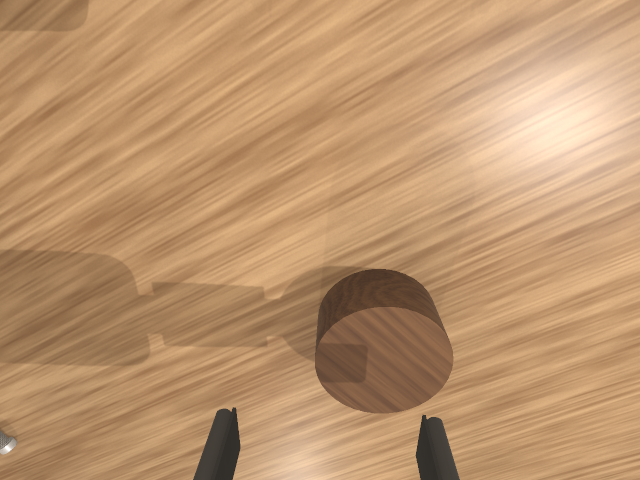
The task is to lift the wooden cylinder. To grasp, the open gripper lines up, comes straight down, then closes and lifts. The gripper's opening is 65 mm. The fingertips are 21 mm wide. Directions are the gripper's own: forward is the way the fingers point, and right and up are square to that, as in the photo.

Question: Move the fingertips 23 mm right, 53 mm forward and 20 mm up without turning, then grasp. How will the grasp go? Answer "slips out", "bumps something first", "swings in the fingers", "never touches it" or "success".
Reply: success

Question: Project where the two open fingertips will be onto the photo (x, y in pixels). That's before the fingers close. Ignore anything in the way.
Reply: (311, 300) and (451, 305)

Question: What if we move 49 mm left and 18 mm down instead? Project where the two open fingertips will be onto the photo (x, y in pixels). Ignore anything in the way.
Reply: (118, 455) and (284, 463)

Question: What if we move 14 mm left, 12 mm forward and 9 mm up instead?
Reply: (208, 382) and (379, 389)

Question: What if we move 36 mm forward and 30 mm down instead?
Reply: (261, 407) and (396, 412)

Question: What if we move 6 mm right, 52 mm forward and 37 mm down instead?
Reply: (278, 392) and (402, 396)

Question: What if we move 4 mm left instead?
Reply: (228, 427) and (407, 434)
